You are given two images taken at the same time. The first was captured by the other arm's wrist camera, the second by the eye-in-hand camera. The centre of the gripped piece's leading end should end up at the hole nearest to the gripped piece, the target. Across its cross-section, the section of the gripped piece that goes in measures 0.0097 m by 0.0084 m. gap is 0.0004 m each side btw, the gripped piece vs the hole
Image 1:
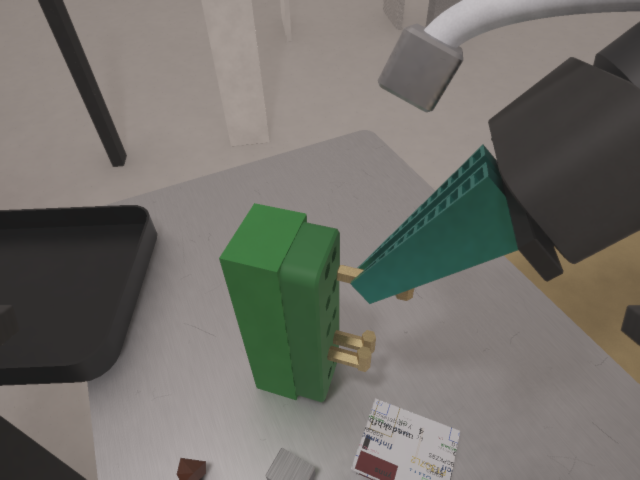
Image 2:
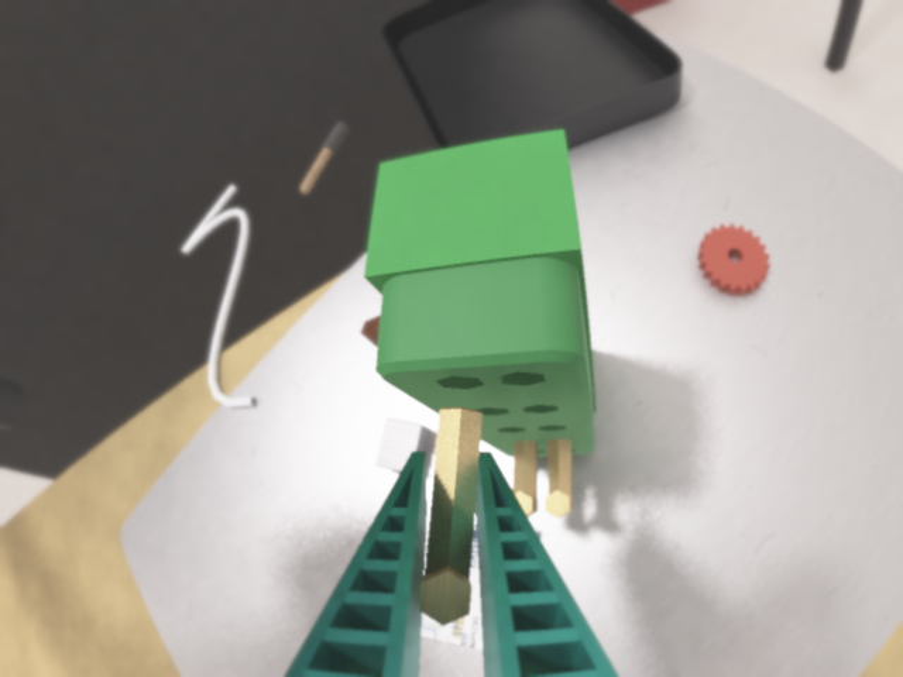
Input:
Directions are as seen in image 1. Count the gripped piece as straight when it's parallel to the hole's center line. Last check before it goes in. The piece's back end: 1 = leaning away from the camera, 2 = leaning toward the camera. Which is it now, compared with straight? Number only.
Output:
2
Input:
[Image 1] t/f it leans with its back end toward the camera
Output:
true
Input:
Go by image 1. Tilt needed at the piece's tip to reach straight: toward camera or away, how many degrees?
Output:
Toward, 3°
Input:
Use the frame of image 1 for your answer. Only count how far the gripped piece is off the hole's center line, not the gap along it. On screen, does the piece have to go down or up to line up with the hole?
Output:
Down
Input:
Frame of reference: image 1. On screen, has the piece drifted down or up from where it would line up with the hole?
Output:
Up
